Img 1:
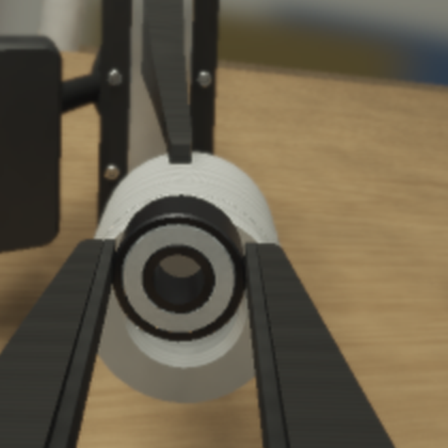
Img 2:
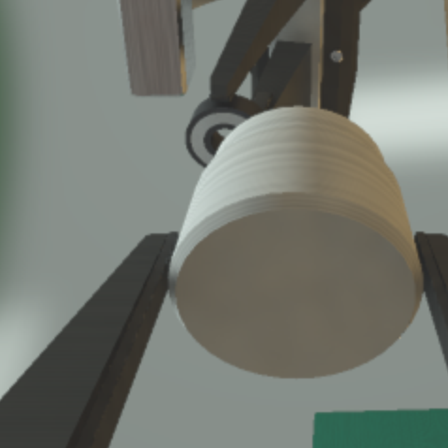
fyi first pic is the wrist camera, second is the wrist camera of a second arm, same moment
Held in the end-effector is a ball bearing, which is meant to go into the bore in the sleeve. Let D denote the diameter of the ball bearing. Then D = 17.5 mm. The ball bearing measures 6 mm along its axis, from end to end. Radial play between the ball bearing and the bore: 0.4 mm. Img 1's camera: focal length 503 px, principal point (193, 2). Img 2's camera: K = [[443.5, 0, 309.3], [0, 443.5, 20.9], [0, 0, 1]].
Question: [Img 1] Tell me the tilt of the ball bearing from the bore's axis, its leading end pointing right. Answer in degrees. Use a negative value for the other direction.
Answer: 1
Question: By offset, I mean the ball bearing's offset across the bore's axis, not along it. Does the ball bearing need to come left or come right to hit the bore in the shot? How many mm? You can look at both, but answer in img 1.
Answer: Right, 0.9 mm
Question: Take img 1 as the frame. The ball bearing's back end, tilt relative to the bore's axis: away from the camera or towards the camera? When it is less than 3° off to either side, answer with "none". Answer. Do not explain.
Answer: none
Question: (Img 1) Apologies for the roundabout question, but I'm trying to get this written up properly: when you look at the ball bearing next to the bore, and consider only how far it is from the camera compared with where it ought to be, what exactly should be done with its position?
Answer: Move it farther from the camera
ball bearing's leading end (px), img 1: (181, 254)
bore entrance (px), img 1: (184, 308)
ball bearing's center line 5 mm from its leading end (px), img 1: (178, 276)
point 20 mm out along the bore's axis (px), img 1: (179, 414)
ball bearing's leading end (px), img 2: (225, 142)
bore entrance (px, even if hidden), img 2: (299, 182)
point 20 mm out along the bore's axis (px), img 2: (301, 121)
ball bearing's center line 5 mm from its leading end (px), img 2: (230, 127)
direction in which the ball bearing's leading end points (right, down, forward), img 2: [-0.01, 0.38, -0.92]
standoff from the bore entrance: 11.5 mm
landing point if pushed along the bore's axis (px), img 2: (215, 179)
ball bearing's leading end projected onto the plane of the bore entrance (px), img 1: (183, 214)
